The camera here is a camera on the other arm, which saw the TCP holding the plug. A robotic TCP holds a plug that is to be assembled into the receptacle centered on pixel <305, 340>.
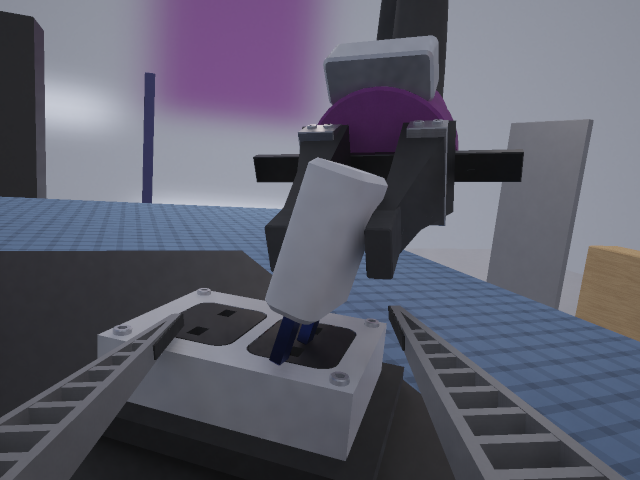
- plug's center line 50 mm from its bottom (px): (339, 210)
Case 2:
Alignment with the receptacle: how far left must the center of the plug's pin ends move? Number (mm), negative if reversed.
-4.2
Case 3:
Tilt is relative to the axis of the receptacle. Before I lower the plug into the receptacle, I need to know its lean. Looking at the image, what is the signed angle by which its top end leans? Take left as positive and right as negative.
-13°
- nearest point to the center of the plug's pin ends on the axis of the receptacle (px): (305, 336)
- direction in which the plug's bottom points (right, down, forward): [-0.31, 0.93, 0.19]
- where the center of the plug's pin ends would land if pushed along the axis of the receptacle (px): (292, 353)
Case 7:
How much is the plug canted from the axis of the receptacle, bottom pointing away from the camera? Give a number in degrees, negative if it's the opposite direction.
+1
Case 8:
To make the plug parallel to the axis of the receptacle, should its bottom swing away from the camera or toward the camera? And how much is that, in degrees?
toward, 1°
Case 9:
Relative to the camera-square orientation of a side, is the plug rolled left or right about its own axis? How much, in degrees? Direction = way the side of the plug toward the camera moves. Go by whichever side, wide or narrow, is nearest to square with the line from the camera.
left, 16°
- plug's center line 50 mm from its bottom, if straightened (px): (304, 202)
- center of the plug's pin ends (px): (292, 350)
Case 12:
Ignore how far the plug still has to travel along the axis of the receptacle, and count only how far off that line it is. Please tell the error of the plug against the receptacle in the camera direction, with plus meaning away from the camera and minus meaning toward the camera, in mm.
-12.5 mm
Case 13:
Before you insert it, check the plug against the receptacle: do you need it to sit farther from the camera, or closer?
Farther
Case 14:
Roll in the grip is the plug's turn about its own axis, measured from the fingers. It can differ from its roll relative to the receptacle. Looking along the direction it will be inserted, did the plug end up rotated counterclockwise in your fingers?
No
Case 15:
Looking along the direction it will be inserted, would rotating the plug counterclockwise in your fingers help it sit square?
Yes
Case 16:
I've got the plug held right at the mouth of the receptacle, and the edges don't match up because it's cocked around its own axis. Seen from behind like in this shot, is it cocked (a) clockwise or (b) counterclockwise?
a
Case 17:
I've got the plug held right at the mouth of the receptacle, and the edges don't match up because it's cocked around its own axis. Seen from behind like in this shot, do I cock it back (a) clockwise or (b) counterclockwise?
b
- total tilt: 13°
